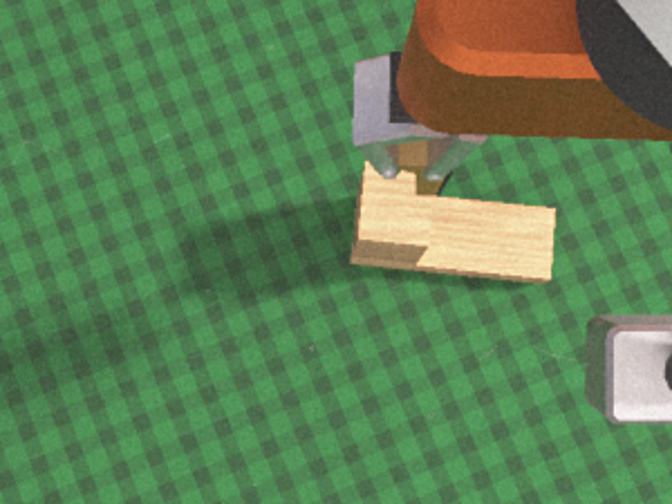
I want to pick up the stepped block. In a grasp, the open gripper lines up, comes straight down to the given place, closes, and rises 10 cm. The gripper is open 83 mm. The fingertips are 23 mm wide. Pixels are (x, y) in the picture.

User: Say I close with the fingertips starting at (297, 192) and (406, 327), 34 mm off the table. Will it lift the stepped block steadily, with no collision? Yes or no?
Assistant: No
